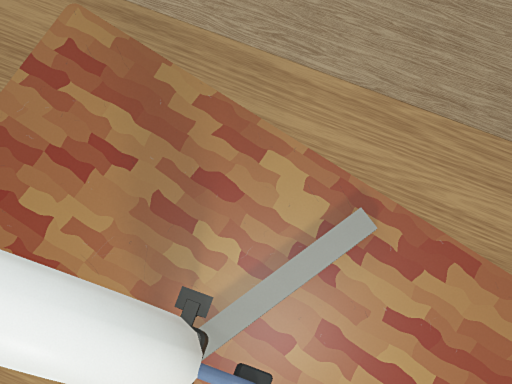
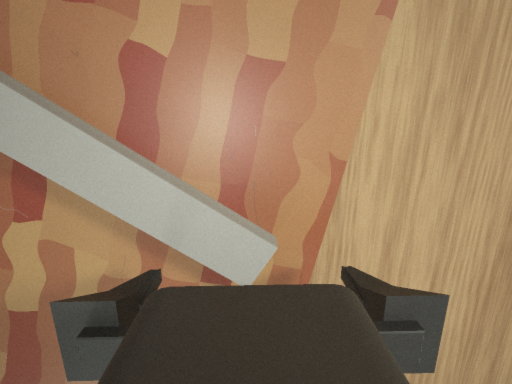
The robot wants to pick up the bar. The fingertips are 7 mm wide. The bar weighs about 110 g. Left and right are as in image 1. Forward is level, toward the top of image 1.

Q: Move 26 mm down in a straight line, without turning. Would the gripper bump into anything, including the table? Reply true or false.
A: true
